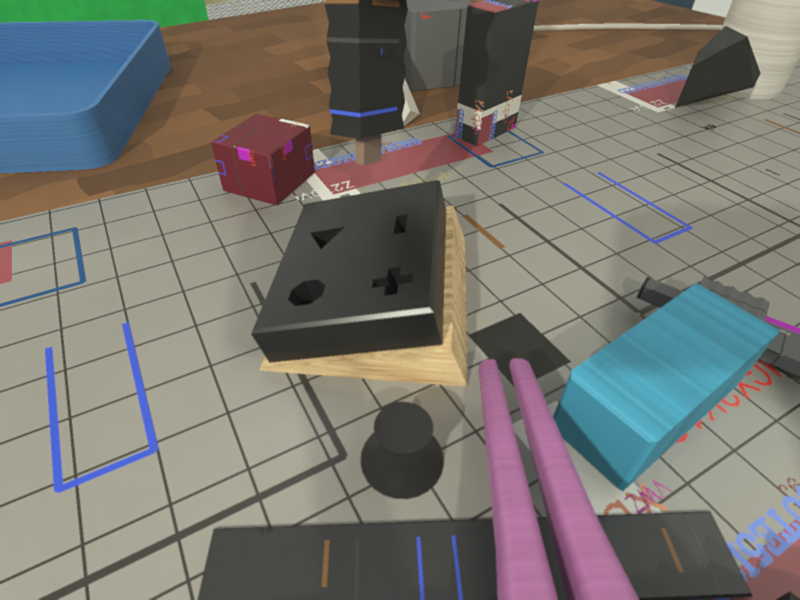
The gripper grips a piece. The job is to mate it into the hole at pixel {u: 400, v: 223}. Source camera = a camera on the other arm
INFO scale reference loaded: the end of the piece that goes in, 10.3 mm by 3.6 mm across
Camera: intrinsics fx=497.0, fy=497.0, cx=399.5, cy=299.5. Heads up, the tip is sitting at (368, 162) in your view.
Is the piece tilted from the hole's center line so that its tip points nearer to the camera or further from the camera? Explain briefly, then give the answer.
If it were straight, the piece would be seen about 65° from end-on
It's seen about 77° from end-on
Its rear end leans 77 - 65 = 12° further from the camera, so its tip points nearer to the camera
Final answer: Nearer
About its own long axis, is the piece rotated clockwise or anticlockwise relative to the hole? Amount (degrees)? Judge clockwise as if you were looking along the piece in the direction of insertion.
27° clockwise
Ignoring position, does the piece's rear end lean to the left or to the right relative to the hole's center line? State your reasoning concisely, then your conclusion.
Tip at (368, 162)
30 mm back along its center line: (368, 68)
If it were straight, that would be at (341, 75)
The difference has a component of 28.0 px to the right
At about 3.15 px/mm, that's 28.0 / 3.15 = 8.9 mm
Its rear end leans asin(8.9 / 30) = 17° that way, so its tip points to the left
Final answer: Right
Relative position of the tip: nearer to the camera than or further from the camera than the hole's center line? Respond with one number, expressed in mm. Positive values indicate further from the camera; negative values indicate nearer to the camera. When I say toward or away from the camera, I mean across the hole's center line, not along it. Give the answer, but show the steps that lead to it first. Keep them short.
Tip at (368, 162), hole at (400, 223)
Gap along the axis ≈ 13.6 mm
Pushed straight in, it lands at (379, 195)
Its miss has a component of 33.7 px further from the camera
Scale that way ≈ 1.45 px/mm
Offset = 33.7 / 1.45 = 23.2 mm
Final answer: 23.2
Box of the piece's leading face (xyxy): [356, 159, 380, 165]
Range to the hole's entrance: 16.8 cm
